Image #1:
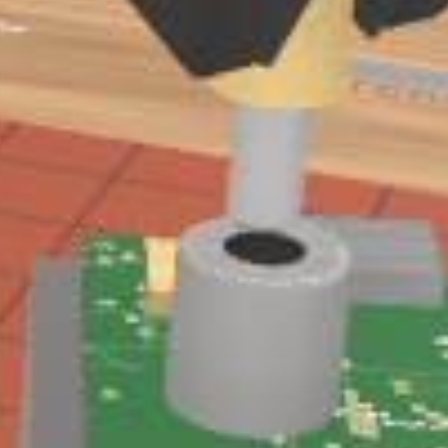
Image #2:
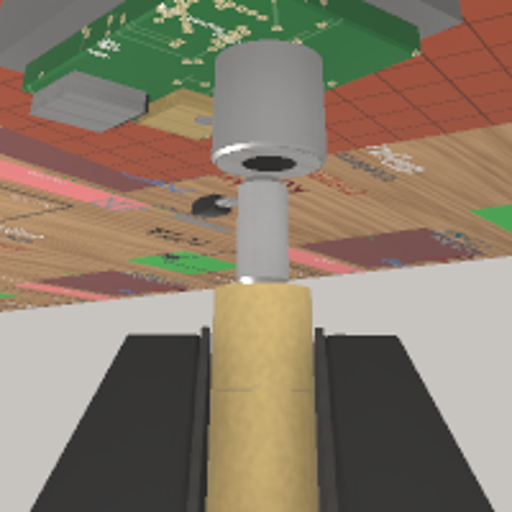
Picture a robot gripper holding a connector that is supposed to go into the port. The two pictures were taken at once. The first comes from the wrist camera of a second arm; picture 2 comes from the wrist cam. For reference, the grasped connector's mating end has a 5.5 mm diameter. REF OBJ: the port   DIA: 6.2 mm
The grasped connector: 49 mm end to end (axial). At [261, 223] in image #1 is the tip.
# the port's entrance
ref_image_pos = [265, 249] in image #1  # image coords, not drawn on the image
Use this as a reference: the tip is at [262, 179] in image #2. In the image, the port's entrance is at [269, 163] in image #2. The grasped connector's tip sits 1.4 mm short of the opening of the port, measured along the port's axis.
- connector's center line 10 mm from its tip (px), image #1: [274, 96]
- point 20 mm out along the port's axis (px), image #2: [270, 377]
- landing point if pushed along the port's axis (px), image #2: [262, 166]
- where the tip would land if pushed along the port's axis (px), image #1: [260, 241]
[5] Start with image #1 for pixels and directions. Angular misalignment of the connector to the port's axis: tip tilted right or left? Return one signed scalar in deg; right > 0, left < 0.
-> 0.0
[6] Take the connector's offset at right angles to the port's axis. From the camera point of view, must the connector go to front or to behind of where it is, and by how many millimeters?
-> To front, 1 mm
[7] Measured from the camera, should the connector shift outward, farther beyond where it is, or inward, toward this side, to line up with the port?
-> Inward
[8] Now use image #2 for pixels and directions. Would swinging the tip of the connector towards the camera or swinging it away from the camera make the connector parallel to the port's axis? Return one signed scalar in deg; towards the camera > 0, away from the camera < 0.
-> 0.0
